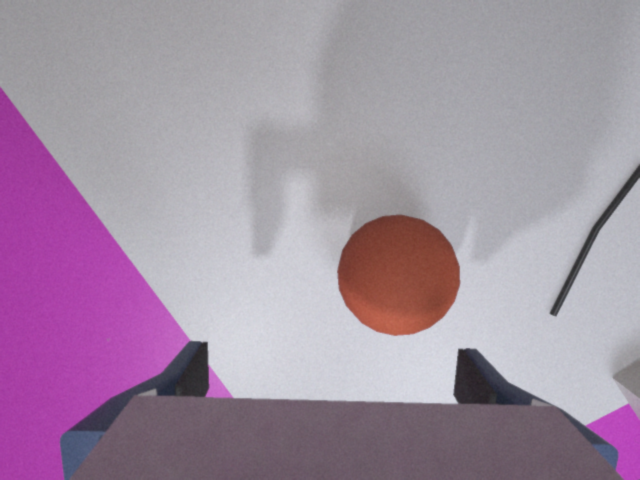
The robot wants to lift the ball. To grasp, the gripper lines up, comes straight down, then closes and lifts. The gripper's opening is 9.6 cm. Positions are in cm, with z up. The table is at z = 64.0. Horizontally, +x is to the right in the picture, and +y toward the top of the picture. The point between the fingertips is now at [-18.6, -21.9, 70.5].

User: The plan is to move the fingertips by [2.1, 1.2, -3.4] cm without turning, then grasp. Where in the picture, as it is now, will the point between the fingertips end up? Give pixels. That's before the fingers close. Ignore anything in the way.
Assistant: [375, 308]

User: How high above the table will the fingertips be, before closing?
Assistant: 3.2 cm

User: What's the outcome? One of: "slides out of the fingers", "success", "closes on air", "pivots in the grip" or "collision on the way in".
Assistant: success
